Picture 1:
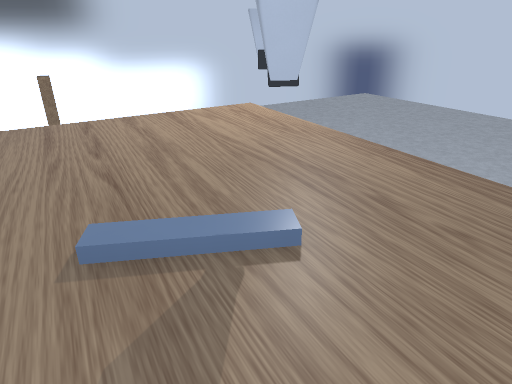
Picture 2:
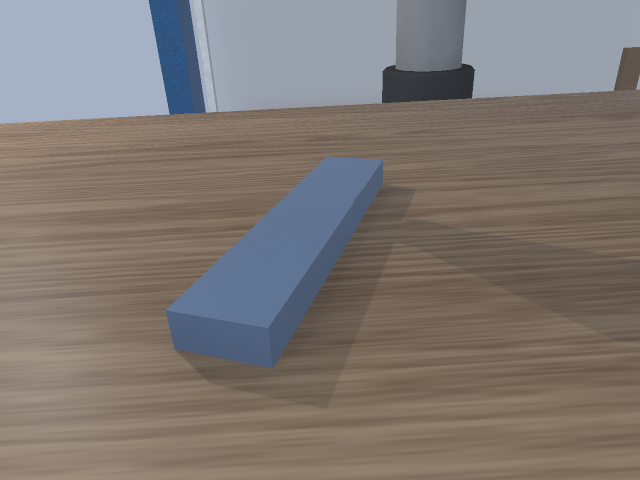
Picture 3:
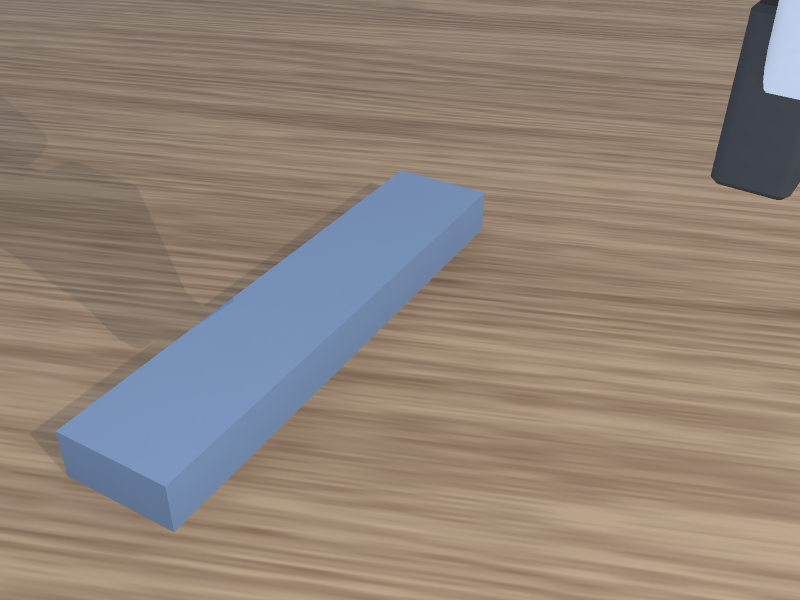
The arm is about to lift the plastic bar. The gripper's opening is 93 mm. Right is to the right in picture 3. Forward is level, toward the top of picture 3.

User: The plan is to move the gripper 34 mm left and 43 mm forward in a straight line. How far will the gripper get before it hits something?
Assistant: All the way
